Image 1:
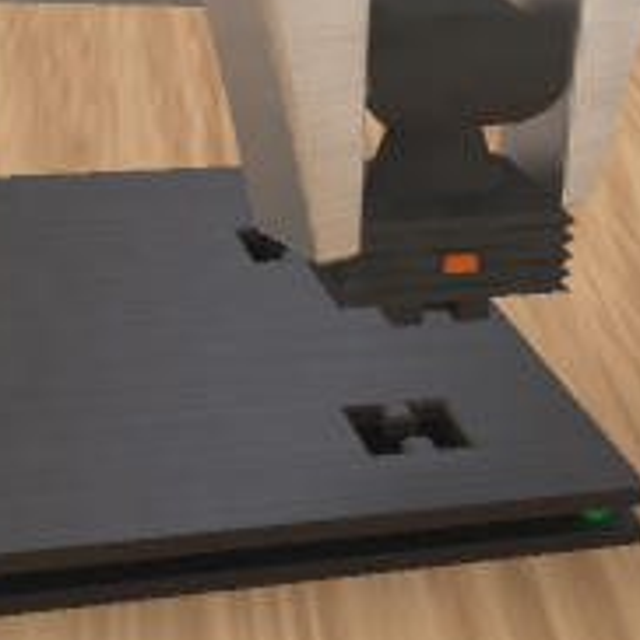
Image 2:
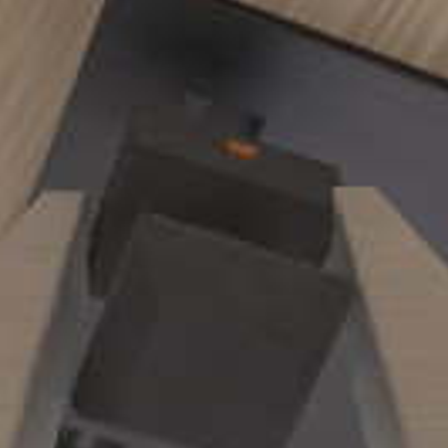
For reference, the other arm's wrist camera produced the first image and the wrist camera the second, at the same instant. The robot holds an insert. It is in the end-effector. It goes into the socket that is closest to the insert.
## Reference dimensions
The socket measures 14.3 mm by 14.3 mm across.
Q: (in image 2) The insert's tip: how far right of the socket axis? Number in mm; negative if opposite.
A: 0
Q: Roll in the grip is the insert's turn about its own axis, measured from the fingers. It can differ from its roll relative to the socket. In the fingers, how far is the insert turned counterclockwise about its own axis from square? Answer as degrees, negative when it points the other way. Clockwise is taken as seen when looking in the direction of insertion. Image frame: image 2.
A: -21
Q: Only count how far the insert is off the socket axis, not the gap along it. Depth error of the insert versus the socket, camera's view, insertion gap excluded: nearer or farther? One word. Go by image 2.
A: nearer
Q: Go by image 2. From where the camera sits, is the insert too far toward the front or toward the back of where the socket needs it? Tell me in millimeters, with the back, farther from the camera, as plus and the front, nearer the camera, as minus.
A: -2 mm
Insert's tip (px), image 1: (424, 304)
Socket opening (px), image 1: (409, 426)
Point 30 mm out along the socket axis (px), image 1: (420, 225)
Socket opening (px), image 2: (210, 142)
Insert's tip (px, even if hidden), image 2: (210, 189)
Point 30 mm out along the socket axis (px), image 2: (210, 238)
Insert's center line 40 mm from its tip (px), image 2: (210, 374)
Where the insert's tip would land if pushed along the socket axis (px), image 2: (210, 133)
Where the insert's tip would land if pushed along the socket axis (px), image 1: (417, 430)
